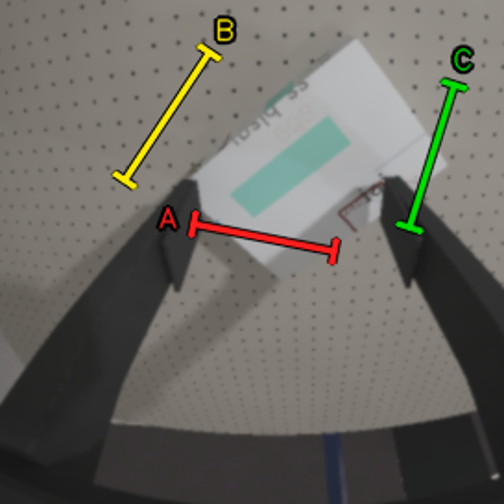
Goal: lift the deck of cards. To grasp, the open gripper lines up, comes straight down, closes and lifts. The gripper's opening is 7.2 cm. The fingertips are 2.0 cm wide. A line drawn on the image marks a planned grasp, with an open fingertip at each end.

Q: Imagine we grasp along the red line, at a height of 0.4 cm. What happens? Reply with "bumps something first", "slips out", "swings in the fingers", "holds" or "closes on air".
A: slips out
